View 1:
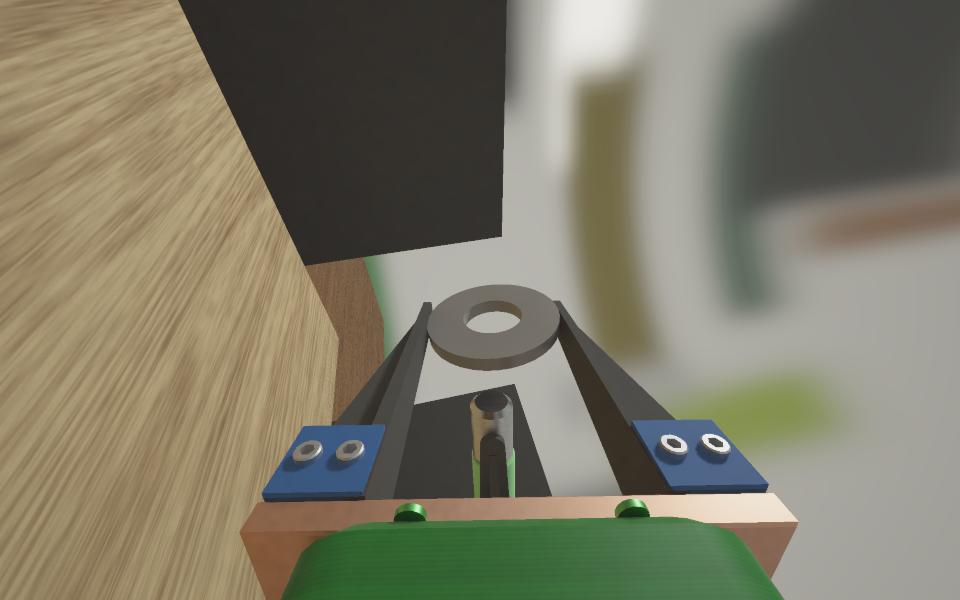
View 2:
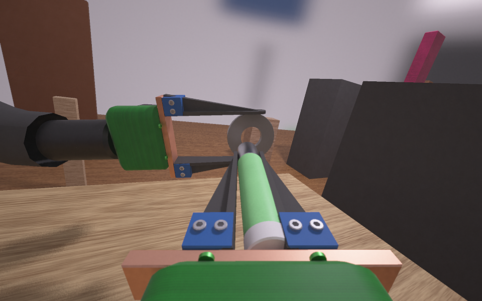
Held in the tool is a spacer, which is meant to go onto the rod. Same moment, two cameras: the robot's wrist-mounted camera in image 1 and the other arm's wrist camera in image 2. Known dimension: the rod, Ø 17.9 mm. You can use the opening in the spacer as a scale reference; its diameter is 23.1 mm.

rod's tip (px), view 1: x=491, y=401
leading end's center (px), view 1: x=493, y=327
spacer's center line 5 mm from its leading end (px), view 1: x=492, y=316
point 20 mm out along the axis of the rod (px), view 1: x=489, y=359
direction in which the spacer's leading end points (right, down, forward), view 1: [0.10, 0.86, 0.51]
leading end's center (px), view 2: x=251, y=137
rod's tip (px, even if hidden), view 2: x=246, y=150
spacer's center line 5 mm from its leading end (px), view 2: x=250, y=136
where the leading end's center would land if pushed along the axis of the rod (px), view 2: x=255, y=147
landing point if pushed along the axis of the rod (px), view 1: x=495, y=389

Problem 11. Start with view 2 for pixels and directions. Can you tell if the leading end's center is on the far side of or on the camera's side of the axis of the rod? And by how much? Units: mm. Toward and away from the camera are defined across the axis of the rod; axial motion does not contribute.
0.0 mm

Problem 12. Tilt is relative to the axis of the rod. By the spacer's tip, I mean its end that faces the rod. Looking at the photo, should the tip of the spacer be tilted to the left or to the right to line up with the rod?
To the left.

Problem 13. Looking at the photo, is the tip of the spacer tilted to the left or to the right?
To the right.

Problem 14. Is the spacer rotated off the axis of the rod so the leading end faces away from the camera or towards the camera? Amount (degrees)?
1 degree towards

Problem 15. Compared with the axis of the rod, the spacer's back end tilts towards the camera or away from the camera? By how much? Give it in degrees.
1 degree away
